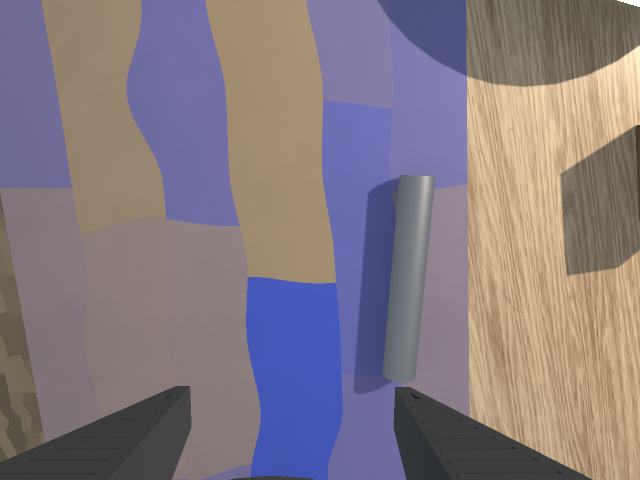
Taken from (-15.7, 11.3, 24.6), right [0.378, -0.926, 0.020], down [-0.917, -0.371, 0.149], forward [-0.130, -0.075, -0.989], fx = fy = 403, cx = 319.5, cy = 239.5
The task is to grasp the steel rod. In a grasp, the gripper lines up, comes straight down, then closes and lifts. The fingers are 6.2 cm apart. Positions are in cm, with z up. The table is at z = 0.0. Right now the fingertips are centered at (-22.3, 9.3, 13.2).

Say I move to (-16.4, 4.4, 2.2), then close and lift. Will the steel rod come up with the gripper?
No.
